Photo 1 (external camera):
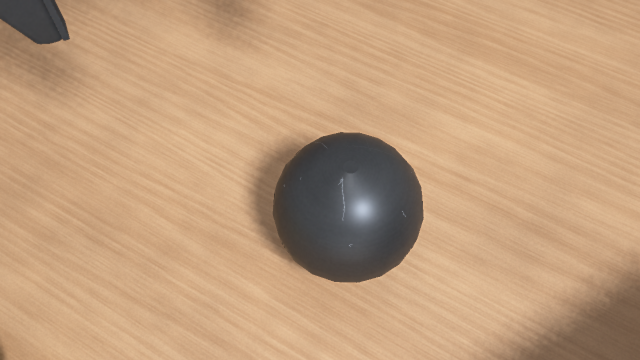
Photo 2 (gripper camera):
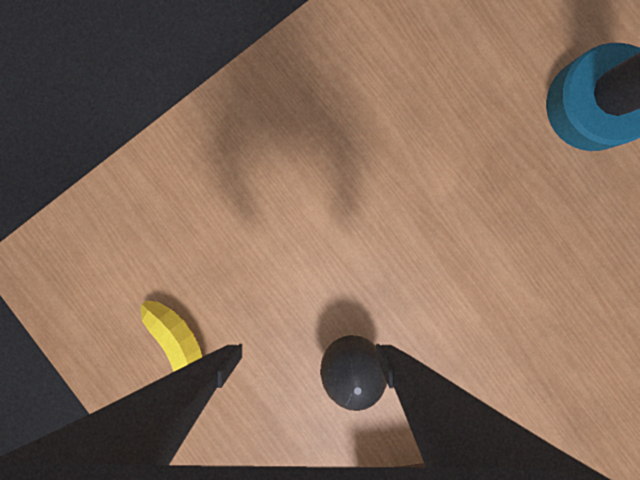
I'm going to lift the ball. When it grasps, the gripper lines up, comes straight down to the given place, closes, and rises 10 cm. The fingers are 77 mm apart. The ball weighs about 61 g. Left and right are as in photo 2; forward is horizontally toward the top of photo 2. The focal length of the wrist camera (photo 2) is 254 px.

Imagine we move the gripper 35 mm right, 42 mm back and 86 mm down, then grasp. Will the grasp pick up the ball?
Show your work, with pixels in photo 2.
Open fingertips: (311, 354) and (395, 354)
Their height above the table: 17 mm
Way in: clear.
The fingers overlap it by 41 mm from their tips.
Width at the pads: 56 mm
Once gripped, the pads press on it about 10° from head-on.
Weight: about 61 g
Center of mass: (353, 370), 9 mm horizontally from the middle of where it's gripped
The pads can hold that.
Answer: Yes.

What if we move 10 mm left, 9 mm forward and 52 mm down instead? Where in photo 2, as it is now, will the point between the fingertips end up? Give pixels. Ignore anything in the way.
(301, 309)

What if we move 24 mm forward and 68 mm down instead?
(314, 285)
